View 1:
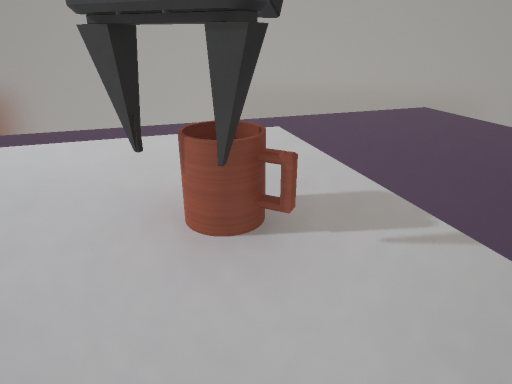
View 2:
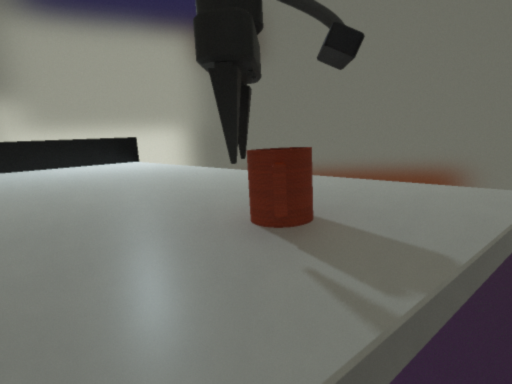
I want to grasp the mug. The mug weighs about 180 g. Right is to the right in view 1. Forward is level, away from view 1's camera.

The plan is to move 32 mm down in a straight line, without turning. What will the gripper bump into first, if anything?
Nothing
